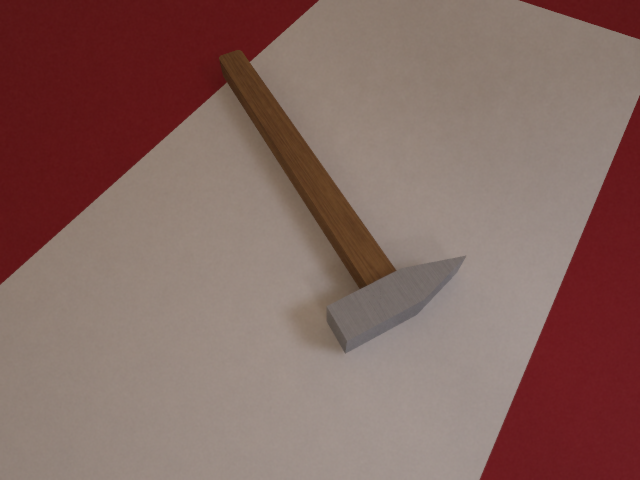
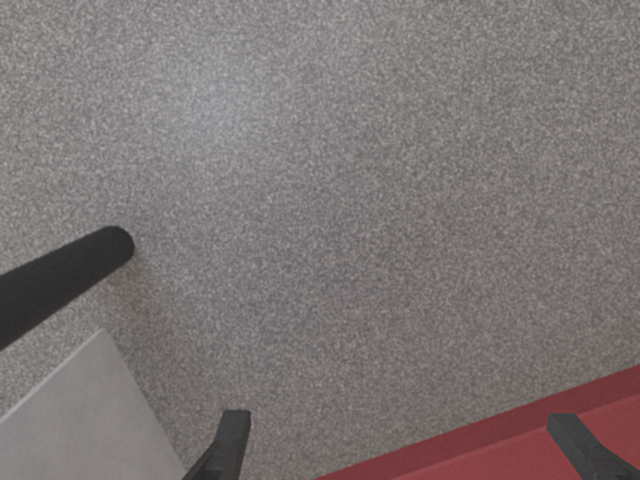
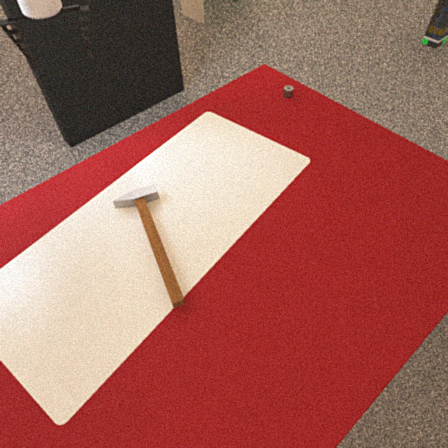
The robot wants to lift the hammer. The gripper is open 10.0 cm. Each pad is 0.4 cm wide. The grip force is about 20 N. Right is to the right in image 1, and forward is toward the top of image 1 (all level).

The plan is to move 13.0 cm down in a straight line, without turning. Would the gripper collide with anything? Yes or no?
Yes
